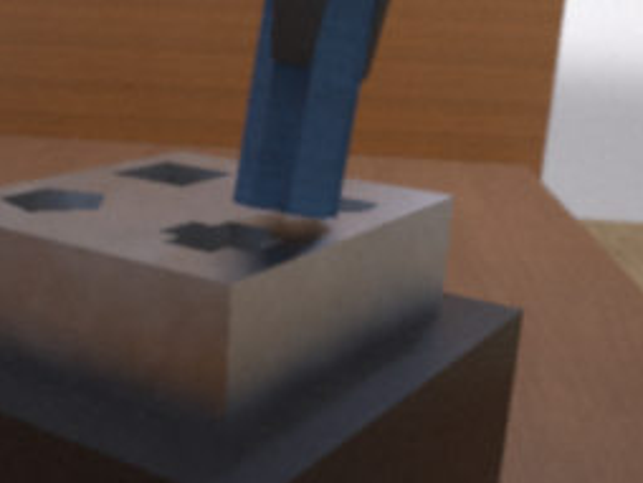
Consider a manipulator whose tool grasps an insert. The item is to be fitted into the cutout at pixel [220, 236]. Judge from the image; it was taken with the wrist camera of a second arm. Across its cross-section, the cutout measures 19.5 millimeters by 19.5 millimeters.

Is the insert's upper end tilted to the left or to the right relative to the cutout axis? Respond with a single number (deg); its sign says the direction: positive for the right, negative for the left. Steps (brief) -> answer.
Leading end at (284, 210)
20 mm back along its center line: (303, 97)
If it were straight, that would be at (291, 96)
The difference has a component of 13.0 px to the right
At about 5.81 px/mm, that's 13.0 / 5.81 = 2.2 mm
Its upper end leans asin(2.2 / 20) = 6° that way, so its leading end points to the left
So: 6

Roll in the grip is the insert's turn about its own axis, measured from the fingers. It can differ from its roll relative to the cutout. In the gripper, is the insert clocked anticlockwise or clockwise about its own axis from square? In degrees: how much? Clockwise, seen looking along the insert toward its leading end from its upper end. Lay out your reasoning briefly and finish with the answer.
Across its leading end, its midline runs from (241, 205) to (326, 215)
Square in the fingers, that would run from (259, 209) to (308, 211)
So it's rolled about 32° clockwise
So: clockwise, 32°

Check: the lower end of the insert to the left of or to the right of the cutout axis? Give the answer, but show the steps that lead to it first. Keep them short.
Leading end at (284, 210), cutout at (220, 236)
Gap along the axis ≈ 2.6 mm
Pushed straight in, it lands at (283, 224)
Its miss has a component of 62.5 px to the right
Scale that way ≈ 5.76 px/mm
Offset = 62.5 / 5.76 = 10.9 mm
So: right

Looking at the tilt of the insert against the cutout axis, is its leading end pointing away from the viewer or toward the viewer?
toward

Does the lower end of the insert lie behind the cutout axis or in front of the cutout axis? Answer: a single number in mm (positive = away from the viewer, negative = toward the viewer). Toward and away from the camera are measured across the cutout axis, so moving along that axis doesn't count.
9.7

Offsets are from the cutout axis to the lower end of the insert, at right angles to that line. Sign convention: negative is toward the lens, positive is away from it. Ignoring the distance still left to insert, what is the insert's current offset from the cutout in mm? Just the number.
9.7

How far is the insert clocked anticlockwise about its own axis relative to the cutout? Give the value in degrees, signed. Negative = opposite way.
-32

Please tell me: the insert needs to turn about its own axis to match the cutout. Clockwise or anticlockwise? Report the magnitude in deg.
anticlockwise, 32°
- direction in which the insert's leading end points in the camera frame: [-0.15, 0.97, 0.16]
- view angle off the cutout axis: 75°
